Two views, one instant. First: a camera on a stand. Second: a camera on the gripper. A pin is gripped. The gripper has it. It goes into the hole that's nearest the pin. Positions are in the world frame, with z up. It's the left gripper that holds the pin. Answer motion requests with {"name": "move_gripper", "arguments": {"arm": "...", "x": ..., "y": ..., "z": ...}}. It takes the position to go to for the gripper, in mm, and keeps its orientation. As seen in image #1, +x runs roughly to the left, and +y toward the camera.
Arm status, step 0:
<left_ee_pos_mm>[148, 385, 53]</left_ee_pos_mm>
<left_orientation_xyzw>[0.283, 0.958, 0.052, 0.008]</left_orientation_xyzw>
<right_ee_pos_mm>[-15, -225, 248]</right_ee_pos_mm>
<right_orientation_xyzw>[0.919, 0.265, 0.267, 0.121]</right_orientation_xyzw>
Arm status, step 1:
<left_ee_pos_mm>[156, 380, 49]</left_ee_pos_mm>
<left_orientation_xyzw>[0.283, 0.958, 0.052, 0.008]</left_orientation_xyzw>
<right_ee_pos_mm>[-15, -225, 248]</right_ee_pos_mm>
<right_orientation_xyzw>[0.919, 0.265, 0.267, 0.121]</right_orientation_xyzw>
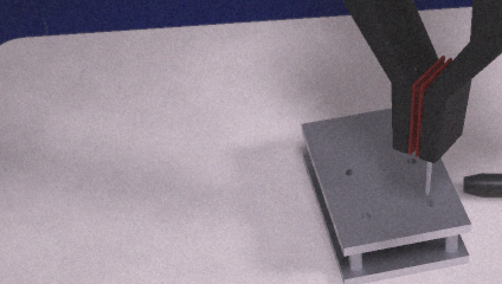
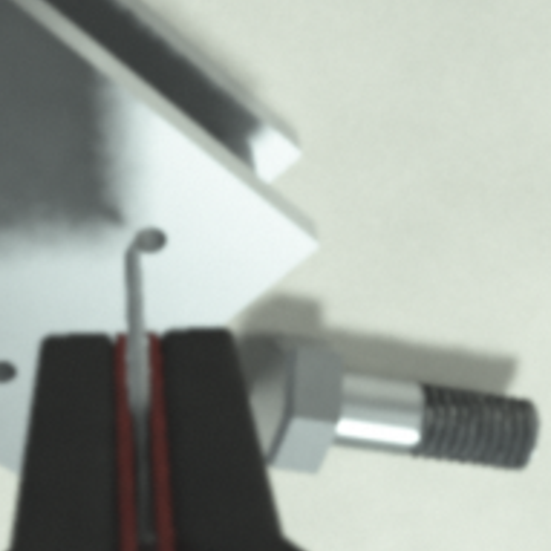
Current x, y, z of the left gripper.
[156, 380, 49]
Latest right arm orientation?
[0.919, 0.265, 0.267, 0.121]
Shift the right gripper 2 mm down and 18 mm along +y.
{"name": "move_gripper", "arguments": {"arm": "right", "x": -15, "y": -207, "z": 246}}
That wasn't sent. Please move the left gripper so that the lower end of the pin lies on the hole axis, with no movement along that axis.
{"name": "move_gripper", "arguments": {"arm": "left", "x": 155, "y": 382, "z": 49}}
